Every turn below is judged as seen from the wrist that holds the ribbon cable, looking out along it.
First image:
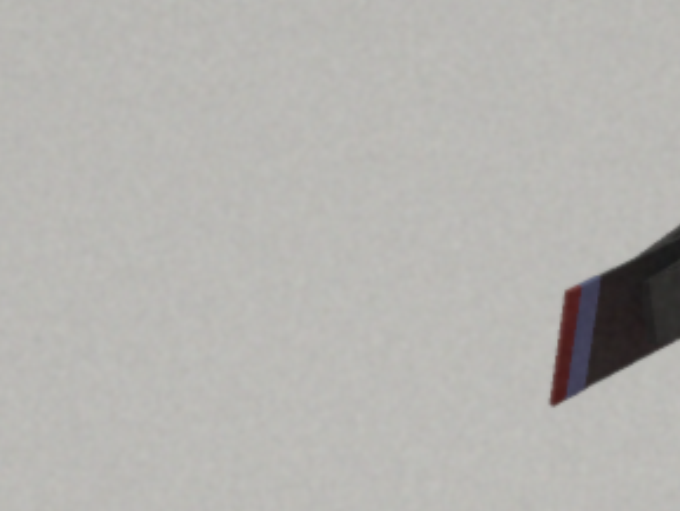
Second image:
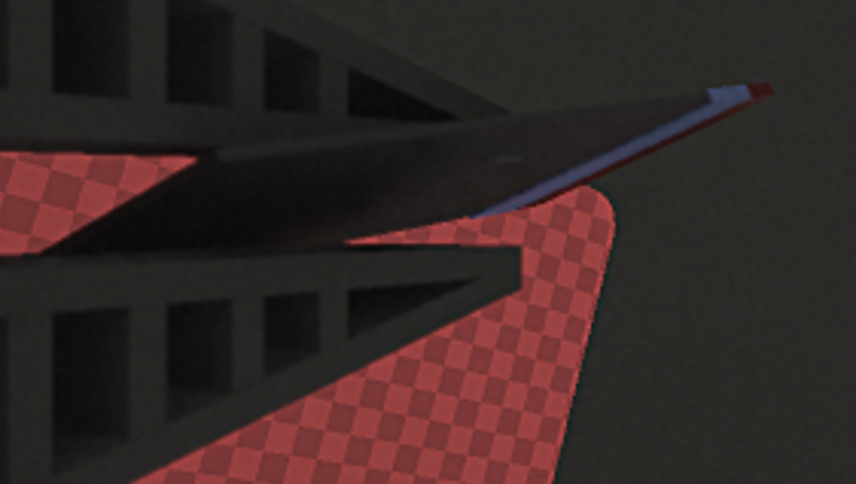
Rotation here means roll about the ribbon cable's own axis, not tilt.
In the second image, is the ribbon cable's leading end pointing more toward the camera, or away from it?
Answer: Away

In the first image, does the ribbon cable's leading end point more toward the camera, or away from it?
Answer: Toward

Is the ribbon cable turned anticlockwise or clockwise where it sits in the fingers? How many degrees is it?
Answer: Anticlockwise, 20°
